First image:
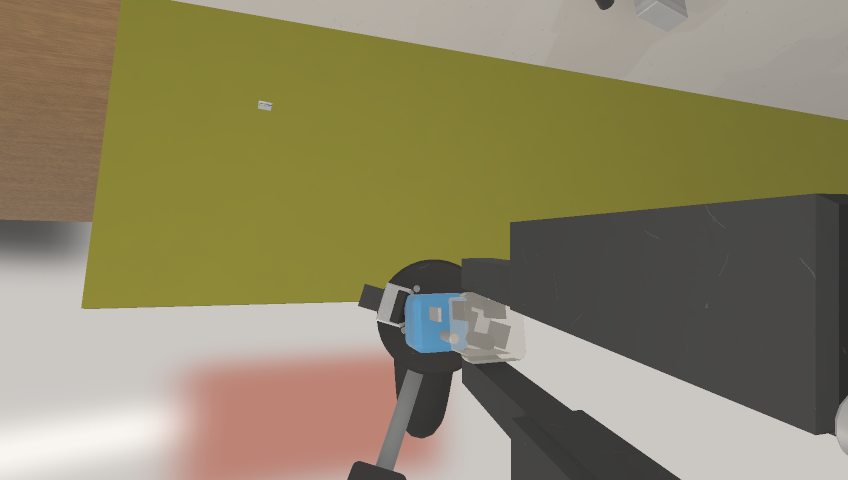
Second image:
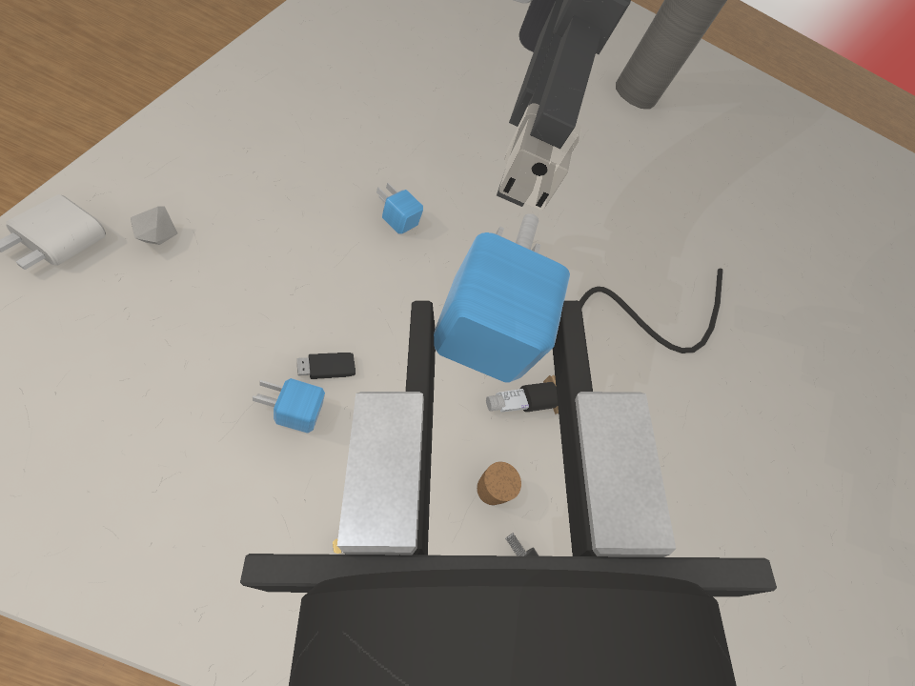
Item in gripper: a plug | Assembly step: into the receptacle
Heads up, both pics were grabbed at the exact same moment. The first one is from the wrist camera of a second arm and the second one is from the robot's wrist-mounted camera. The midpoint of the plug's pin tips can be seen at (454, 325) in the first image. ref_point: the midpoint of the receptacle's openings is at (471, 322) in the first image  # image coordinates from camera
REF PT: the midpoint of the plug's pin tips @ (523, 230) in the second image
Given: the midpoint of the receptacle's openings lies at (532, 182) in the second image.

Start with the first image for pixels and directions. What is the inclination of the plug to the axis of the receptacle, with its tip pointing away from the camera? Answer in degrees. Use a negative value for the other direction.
2.1
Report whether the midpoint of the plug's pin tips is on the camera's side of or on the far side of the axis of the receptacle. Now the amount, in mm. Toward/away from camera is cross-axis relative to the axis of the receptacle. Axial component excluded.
Far side, 1.1 mm
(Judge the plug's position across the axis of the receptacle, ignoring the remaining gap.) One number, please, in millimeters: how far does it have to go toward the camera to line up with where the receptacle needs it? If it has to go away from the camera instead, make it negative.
+1.1 mm
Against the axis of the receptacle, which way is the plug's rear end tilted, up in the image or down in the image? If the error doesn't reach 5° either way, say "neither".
neither
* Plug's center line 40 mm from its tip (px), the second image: (491, 335)
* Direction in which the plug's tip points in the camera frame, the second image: [0.28, -0.81, 0.51]
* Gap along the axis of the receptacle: 25.7 mm
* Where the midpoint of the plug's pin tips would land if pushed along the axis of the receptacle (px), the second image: (536, 177)
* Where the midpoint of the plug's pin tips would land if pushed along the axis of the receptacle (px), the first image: (473, 329)
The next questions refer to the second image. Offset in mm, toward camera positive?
2.4 mm
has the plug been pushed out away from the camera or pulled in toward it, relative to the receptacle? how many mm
pulled in toward the camera, 2.4 mm
